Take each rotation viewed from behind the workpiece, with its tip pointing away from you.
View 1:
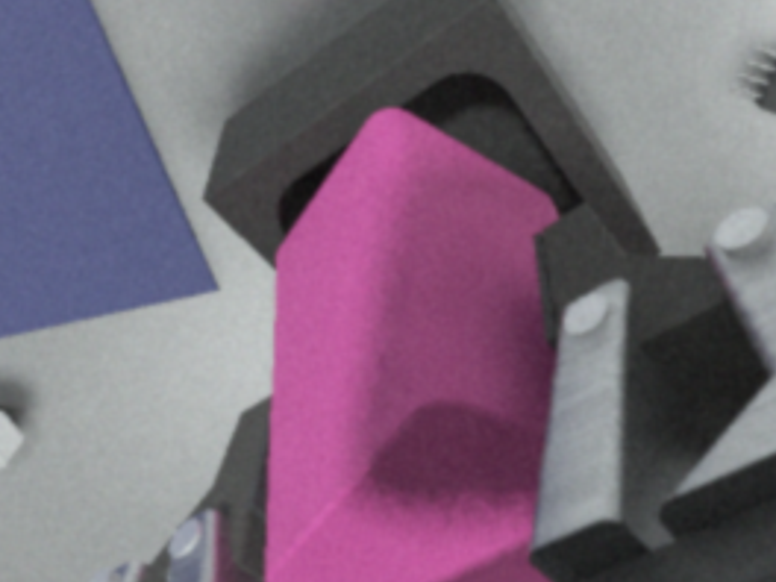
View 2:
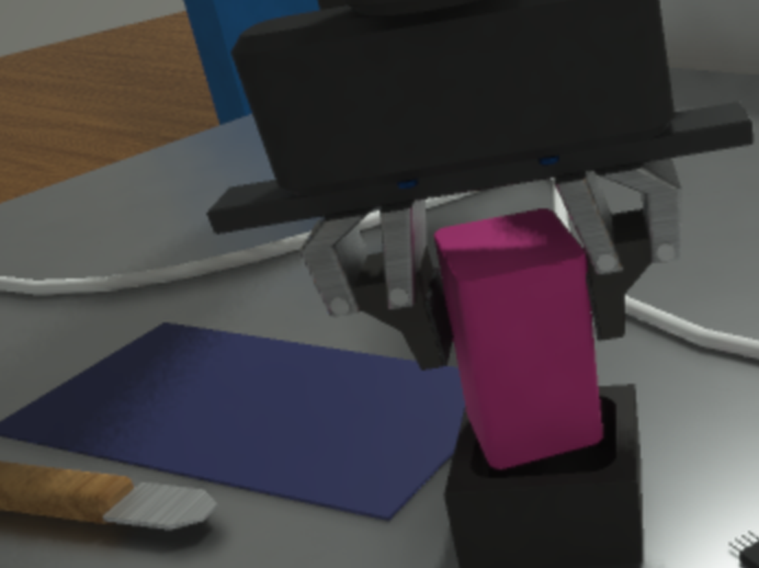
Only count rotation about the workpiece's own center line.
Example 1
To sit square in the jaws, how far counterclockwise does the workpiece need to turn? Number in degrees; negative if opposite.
-17
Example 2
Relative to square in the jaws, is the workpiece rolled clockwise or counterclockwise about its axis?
Counterclockwise
